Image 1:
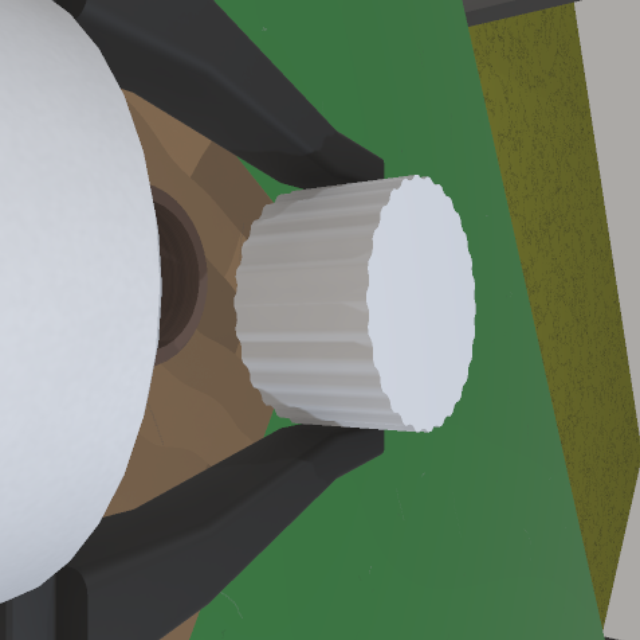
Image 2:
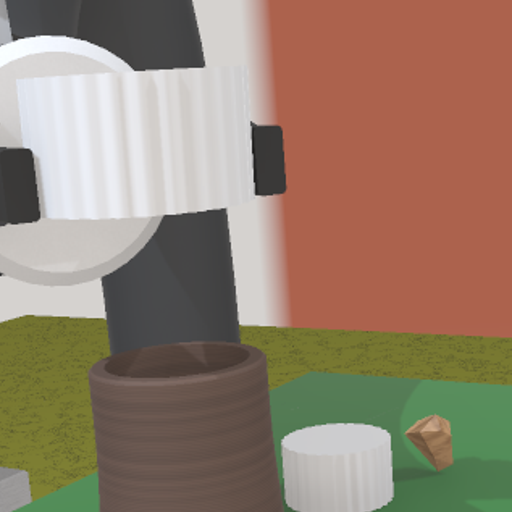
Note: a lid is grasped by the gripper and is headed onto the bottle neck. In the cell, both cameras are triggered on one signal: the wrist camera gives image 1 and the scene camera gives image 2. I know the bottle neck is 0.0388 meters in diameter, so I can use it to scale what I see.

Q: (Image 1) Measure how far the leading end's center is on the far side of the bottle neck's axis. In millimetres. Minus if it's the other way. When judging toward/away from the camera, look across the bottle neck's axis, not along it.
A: 9
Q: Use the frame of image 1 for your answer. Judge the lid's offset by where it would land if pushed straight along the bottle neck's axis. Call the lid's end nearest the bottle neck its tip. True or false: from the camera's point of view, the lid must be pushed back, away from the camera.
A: False
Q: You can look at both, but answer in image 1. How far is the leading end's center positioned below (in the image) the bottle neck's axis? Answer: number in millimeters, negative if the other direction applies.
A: 7
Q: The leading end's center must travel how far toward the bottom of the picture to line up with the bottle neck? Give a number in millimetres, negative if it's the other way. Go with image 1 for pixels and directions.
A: -7
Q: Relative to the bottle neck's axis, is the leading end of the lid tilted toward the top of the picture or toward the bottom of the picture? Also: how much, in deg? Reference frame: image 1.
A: 1 degree down
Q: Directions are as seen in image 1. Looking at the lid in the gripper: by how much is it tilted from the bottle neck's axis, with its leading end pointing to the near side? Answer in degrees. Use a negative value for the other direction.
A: 1
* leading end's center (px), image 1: (308, 307)
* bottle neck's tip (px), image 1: (145, 275)
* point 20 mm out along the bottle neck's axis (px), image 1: (217, 271)
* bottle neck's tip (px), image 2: (177, 360)
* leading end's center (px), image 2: (143, 204)
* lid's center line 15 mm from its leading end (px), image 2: (137, 128)
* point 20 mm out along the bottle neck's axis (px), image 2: (168, 268)
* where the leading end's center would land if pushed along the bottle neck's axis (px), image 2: (160, 373)
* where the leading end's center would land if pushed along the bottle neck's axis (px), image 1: (179, 309)
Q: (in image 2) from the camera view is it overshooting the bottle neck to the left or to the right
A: to the left
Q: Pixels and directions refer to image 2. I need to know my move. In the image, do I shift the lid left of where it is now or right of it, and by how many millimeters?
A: Right of it, 4 mm
